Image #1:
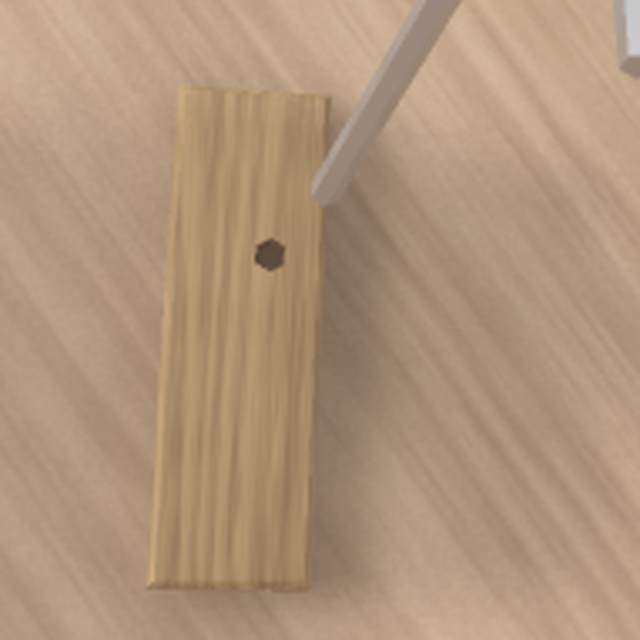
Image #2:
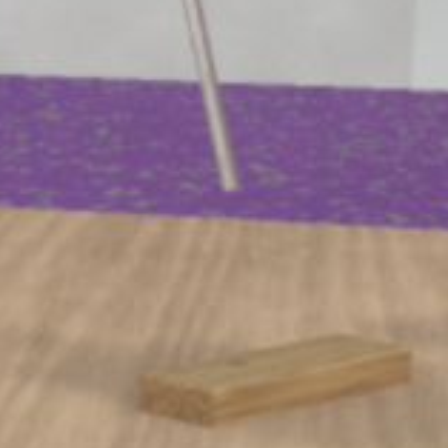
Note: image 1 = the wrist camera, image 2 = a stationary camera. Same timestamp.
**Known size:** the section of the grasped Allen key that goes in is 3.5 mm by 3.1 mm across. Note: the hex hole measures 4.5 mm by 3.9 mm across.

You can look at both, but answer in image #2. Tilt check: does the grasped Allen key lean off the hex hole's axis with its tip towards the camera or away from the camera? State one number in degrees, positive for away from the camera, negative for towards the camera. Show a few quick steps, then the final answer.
If it were straight, the grasped Allen key would be seen about 81° from end-on
It's seen about 78° from end-on
Its top leans 81 - 78 = 3° towards the camera, so its tip points away from the camera
Answer: 3
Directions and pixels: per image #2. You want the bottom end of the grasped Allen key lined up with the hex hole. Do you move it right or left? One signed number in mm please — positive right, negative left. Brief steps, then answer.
Tip at (231, 189), hex hole at (238, 363)
Gap along the axis ≈ 35.0 mm
Pushed straight in, it lands at (223, 360)
Its miss has a component of 14.6 px left
Scale that way ≈ 4.98 px/mm
Offset = 14.6 / 4.98 = 2.9 mm
Answer: 2.9
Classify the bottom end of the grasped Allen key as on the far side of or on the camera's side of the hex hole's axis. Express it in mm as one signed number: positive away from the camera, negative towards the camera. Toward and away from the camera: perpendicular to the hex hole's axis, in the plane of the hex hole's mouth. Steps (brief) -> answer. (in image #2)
Tip at (231, 189), hex hole at (238, 363)
Gap along the axis ≈ 35.0 mm
Pushed straight in, it lands at (223, 360)
Its miss has a component of 2.3 px away from the camera
Scale that way ≈ 1.04 px/mm
Offset = 2.3 / 1.04 = 2.2 mm
Answer: 2.2
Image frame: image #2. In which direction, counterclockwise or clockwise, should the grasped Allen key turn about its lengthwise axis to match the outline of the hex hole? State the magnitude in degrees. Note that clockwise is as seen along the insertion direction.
Hard to tell from this view: probably between 7 degrees clockwise and 22 degrees counterclockwise. I'd look again from closer, or from another side.
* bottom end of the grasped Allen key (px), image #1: (324, 193)
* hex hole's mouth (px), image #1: (270, 254)
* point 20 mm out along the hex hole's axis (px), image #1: (281, 221)
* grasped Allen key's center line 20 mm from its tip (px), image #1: (373, 111)
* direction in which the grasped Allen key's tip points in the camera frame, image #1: [-0.36, 0.44, 0.82]
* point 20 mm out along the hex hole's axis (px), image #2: (242, 265)
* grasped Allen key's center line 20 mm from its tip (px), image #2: (211, 93)
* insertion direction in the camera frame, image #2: [-0.05, 0.99, 0.12]
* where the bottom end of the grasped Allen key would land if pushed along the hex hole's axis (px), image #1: (299, 255)
